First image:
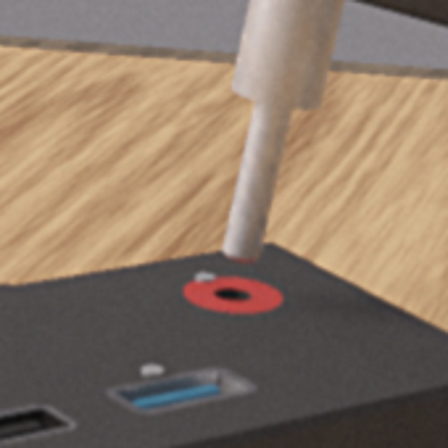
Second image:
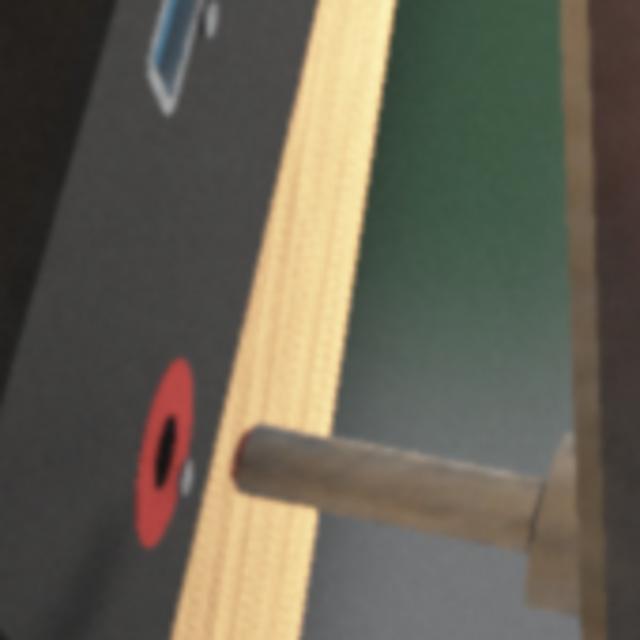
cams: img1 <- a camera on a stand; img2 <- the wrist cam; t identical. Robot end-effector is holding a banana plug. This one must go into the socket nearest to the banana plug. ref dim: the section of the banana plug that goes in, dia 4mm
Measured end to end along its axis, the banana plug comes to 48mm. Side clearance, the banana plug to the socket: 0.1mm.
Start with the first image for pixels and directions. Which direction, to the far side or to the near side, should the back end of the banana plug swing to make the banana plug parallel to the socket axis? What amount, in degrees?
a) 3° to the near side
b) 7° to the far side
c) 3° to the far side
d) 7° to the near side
a
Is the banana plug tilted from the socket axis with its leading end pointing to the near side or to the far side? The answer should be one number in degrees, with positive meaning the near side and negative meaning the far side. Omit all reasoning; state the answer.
+3
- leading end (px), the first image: [240, 258]
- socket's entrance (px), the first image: [233, 295]
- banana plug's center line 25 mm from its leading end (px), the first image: [290, 31]
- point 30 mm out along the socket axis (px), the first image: [262, 23]
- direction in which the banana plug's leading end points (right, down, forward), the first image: [-0.24, 0.95, 0.18]
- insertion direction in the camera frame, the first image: [-0.14, 0.96, 0.25]
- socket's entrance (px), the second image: [164, 452]
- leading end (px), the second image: [240, 456]
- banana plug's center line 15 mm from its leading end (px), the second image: [497, 508]
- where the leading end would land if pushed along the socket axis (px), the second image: [162, 449]
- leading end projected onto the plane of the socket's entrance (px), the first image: [236, 296]
